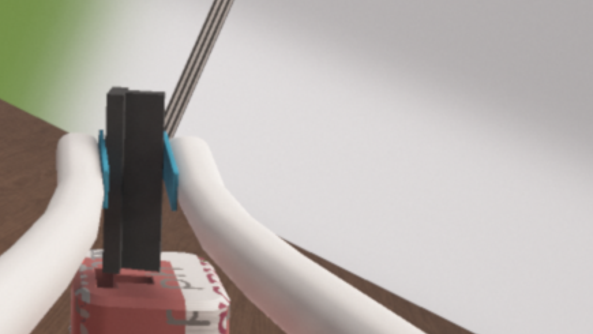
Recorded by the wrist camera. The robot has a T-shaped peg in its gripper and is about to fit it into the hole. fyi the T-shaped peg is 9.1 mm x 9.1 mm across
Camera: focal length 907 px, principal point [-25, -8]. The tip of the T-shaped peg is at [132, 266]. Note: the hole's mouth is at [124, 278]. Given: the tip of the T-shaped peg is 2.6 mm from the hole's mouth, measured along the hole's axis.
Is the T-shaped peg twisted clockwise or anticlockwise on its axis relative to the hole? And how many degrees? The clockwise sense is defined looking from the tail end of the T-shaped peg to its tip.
Clockwise, 10 degrees

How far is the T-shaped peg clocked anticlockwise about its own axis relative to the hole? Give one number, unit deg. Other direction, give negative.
-10
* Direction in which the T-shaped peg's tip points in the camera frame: [-0.02, 1.00, 0.04]
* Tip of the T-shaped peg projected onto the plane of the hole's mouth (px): [132, 281]
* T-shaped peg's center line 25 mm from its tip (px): [136, 118]
